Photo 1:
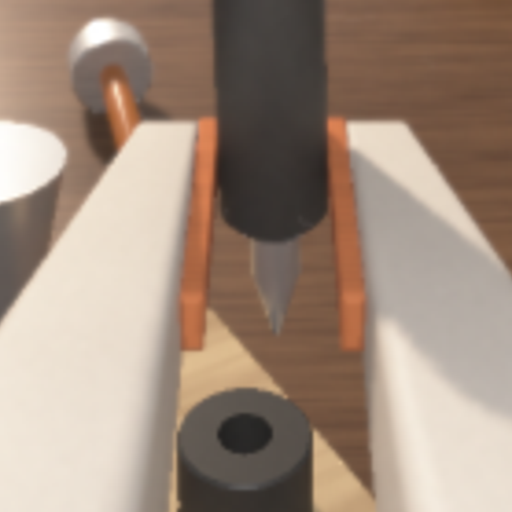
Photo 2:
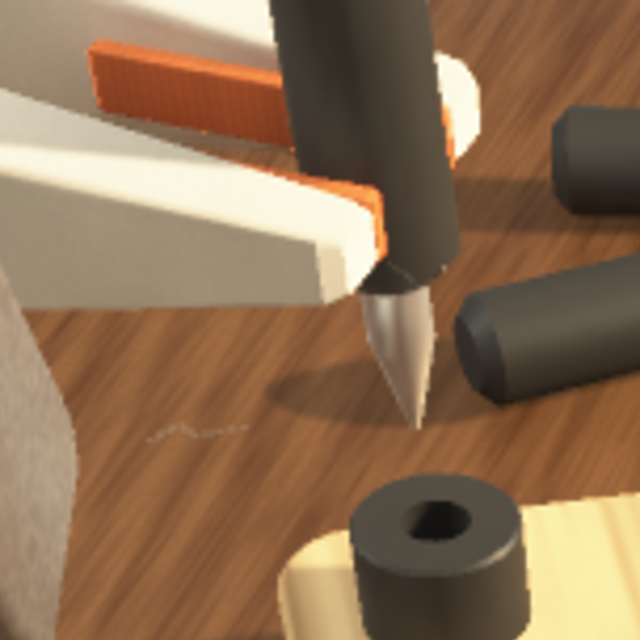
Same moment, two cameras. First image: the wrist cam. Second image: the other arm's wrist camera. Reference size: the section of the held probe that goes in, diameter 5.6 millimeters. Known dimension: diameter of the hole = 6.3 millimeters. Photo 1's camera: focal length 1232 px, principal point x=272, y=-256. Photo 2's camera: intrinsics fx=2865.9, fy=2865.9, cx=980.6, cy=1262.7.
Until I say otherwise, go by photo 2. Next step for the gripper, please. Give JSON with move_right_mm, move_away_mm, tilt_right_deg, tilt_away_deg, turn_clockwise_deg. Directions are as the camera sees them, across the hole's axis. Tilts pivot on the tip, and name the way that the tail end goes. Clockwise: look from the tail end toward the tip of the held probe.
{"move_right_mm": 0.7, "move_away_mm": 3.7, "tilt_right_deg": 2, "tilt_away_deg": -2, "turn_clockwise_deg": 0}
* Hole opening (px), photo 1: x=244, y=433
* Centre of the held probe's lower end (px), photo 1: x=276, y=332
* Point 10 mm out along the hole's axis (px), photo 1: x=244, y=356
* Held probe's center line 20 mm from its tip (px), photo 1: x=273, y=176
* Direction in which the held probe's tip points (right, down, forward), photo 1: [0.02, 0.97, 0.24]
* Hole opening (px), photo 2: x=435, y=521
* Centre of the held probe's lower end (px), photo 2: x=415, y=426
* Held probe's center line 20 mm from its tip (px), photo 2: x=380, y=207
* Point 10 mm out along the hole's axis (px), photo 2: x=424, y=424
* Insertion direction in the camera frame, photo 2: [-0.04, 0.64, 0.76]
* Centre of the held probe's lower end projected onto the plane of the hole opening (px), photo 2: x=430, y=546
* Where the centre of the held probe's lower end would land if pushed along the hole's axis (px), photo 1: x=276, y=426

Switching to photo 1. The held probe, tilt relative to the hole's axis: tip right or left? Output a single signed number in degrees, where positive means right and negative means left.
1
